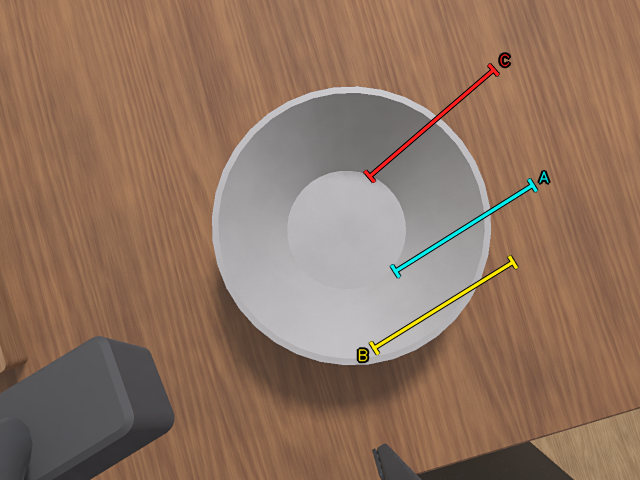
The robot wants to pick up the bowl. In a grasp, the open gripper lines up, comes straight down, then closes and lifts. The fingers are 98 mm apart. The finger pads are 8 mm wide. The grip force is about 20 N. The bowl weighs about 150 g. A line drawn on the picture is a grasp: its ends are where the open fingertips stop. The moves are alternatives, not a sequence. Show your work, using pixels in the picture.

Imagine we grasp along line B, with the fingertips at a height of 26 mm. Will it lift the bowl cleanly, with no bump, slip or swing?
Open fingertips: (374, 348) and (512, 262)
Way in: a finger hits the bowl at (378, 361).
Answer: No.

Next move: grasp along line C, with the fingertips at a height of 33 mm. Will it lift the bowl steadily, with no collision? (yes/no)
Open fingertips: (369, 176) and (493, 69)
Way in: clear.
The fingers overlap it by 18 mm from their tips.
Width at the pads: 17 mm
Once gripped, the pads press on it about 20° from head-on.
Weight: about 150 g
Center of mass: (348, 227), 69 mm horizontally from the middle of where it's gripped
That's more twist than the pads can resist.
Answer: no
